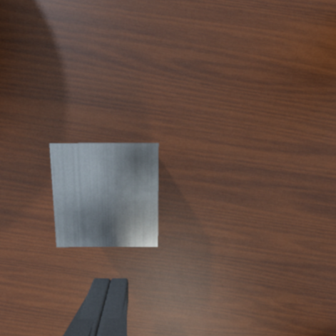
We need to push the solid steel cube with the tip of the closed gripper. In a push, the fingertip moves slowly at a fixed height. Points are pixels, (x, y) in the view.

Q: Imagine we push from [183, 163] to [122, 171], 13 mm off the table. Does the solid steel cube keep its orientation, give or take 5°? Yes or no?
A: No

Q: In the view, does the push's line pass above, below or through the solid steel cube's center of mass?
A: Above it

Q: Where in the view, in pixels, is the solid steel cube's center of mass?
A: [112, 189]

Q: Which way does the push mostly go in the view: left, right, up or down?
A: left
